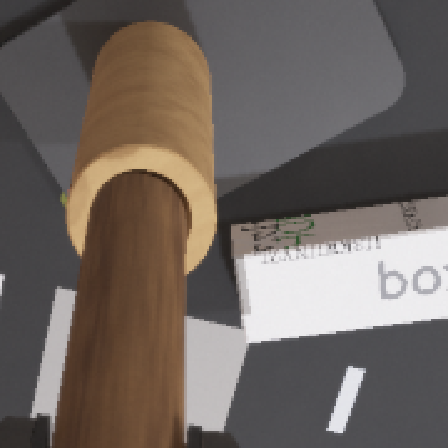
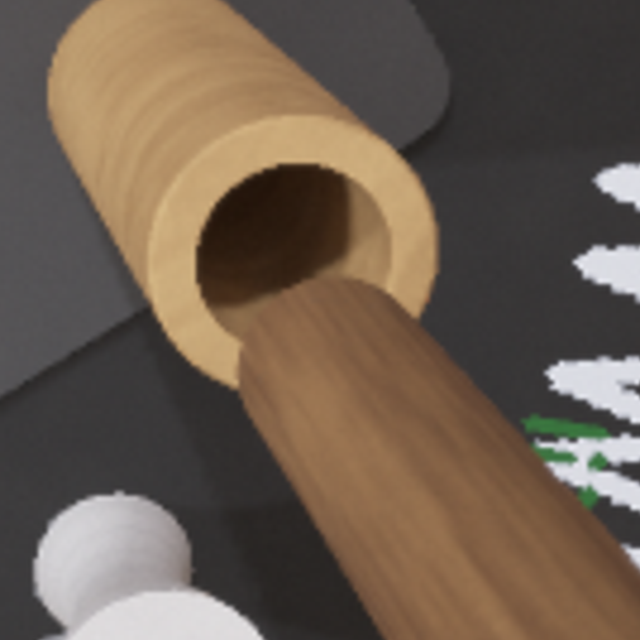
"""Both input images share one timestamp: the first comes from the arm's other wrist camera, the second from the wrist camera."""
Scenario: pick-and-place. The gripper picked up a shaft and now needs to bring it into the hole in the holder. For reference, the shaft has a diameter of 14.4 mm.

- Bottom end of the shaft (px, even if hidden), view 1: x=137, y=215
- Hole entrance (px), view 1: x=140, y=219
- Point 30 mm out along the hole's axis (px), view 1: x=134, y=300
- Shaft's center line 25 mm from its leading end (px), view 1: x=131, y=286
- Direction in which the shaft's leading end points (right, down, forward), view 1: [-0.03, -0.58, 0.82]
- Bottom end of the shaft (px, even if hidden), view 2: x=324, y=359
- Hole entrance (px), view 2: x=293, y=259
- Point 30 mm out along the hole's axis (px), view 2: x=380, y=367
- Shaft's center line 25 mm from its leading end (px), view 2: x=403, y=464
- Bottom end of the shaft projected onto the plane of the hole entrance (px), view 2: x=294, y=318
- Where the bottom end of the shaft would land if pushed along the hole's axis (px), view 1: x=140, y=188
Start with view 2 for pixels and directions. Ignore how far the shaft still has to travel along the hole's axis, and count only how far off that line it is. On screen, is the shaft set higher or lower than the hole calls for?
lower
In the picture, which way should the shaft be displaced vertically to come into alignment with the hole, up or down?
Up
